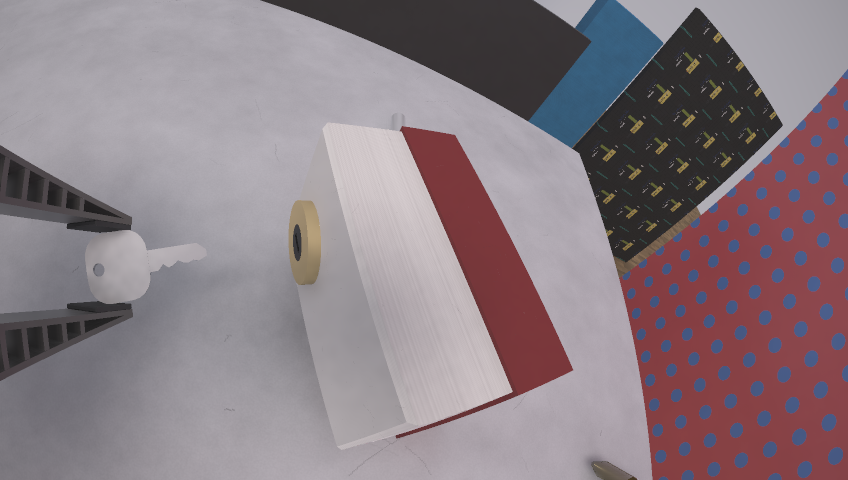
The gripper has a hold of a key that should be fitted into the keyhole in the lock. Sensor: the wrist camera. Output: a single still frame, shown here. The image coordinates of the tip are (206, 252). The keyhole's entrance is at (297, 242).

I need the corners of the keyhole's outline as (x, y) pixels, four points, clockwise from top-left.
(296, 232), (299, 249), (298, 253), (295, 235)

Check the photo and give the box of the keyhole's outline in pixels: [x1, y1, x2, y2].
[295, 232, 299, 253]

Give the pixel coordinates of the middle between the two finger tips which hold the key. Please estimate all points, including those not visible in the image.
(114, 266)

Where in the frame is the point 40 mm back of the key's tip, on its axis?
(90, 271)

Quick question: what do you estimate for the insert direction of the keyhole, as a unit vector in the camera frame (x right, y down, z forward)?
[0.84, -0.02, 0.55]

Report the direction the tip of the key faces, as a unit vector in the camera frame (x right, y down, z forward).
[0.77, -0.14, 0.63]

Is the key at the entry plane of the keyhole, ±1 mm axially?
no

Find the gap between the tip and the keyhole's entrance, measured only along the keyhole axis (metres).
0.0317 m

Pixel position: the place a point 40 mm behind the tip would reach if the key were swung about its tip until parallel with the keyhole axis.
(92, 255)

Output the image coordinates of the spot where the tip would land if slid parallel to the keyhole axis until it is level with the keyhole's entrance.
(298, 249)

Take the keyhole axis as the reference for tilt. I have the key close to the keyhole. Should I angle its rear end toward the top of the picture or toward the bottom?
Top

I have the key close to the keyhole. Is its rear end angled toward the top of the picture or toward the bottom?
Bottom

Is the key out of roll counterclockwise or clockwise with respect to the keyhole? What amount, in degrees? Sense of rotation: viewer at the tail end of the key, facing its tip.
clockwise, 30.1°

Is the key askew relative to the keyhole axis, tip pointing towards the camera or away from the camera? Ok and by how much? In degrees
away, 6.1°

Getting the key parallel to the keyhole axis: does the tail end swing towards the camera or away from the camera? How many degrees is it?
away, 6.1°
